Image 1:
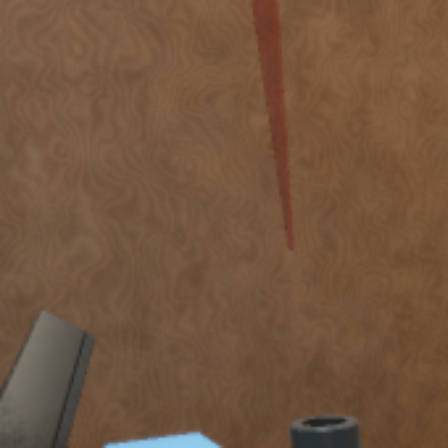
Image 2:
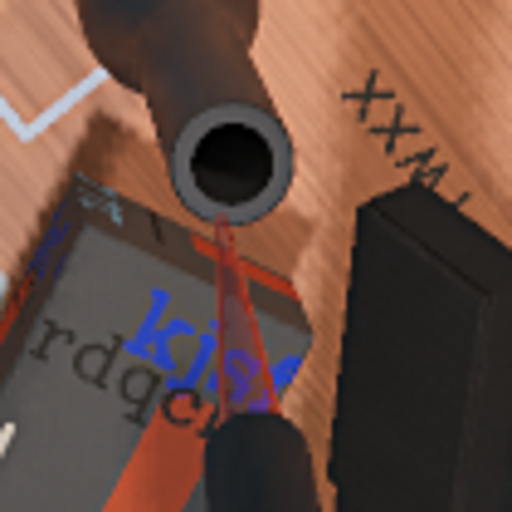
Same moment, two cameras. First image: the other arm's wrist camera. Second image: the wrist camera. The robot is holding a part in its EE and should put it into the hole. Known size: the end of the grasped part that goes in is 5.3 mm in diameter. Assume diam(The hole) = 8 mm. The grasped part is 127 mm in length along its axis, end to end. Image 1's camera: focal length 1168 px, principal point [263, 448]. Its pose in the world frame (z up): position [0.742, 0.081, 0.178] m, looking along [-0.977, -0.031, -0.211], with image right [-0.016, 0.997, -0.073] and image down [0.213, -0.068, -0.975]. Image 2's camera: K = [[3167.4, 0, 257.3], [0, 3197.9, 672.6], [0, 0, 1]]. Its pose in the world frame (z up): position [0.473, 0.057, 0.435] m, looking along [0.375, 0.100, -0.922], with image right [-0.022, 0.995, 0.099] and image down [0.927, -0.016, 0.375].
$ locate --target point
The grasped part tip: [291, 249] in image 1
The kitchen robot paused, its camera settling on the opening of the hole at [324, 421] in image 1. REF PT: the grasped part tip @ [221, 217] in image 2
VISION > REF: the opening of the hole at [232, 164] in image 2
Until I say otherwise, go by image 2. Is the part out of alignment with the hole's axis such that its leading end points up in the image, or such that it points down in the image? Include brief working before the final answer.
Leading end at [221, 217]
50 mm back along its center line: [254, 444]
If it were straight, that would be at [283, 390]
The difference has a component of 54.7 px down in the image
At about 13.48 px/mm, that's 54.7 / 13.48 = 4.1 mm
Its tail end leans asin(4.1 / 50) = 5° that way, so its leading end points up in the image
Answer: up

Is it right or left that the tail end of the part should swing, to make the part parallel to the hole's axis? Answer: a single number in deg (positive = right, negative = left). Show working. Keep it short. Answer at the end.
Leading end at [221, 217]
50 mm back along its center line: [254, 444]
If it were straight, that would be at [283, 390]
The difference has a component of 28.4 px left
At about 13.89 px/mm, that's 28.4 / 13.89 = 2.0 mm
Its tail end leans asin(2.0 / 50) = 2° that way, so its leading end points right
Answer: 2

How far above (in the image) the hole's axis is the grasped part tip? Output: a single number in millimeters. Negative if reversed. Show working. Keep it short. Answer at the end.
Leading end at [221, 217], hole at [232, 164]
Gap along the axis ≈ 29.9 mm
Pushed straight in, it lands at [193, 139]
Its miss has a component of 25.4 px up in the image
Scale that way ≈ 10.51 px/mm
Offset = 25.4 / 10.51 = 2.4 mm
Answer: 2.4
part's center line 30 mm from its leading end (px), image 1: [271, 65]
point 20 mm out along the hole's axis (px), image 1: [317, 306]
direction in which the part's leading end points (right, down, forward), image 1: [0.11, 0.95, 0.29]
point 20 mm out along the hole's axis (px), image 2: [252, 216]
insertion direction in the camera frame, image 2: [-0.10, -0.38, 0.92]
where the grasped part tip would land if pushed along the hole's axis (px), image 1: [302, 420]

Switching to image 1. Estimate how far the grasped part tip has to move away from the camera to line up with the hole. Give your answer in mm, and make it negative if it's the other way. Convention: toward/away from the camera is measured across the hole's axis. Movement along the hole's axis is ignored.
-2.3

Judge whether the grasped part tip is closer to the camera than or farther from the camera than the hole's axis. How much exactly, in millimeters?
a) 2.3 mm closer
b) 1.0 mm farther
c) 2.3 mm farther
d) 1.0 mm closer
c
